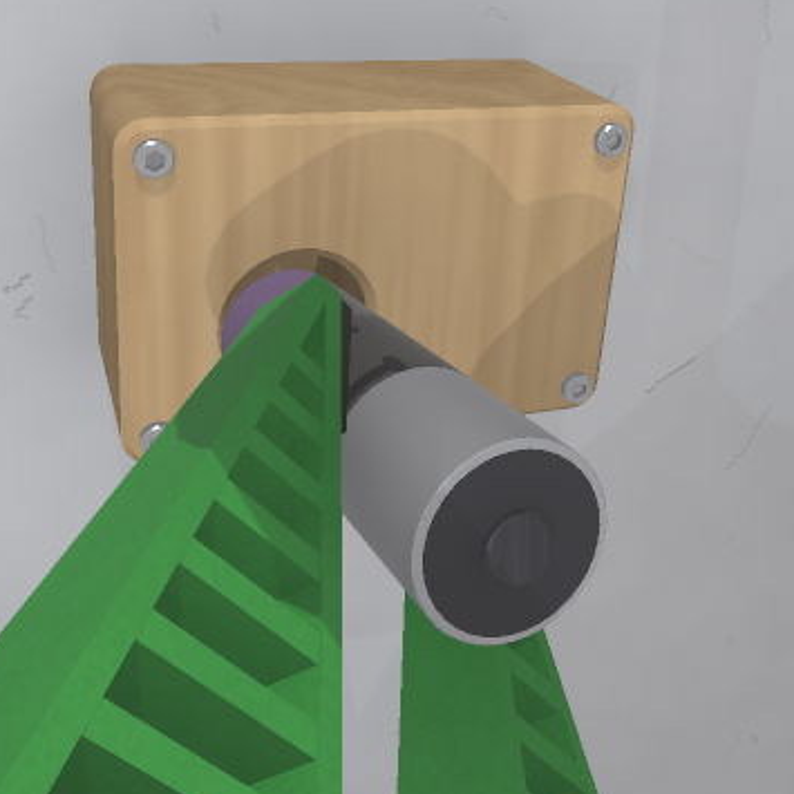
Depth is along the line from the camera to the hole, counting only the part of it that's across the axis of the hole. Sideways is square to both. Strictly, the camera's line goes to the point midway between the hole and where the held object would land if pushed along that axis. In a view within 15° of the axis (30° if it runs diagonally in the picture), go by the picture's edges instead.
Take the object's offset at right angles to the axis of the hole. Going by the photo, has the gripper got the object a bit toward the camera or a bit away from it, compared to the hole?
A bit toward the camera, 3.9 mm.
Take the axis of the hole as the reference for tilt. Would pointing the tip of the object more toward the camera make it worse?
No
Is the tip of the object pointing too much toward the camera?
No
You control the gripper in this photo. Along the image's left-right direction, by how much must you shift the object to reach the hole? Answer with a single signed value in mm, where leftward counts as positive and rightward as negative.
-2.4 mm
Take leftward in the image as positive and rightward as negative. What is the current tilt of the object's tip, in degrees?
7°
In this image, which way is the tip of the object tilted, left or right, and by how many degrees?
Left, 7 degrees
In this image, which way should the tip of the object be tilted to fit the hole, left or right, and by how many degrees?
Right, 7 degrees
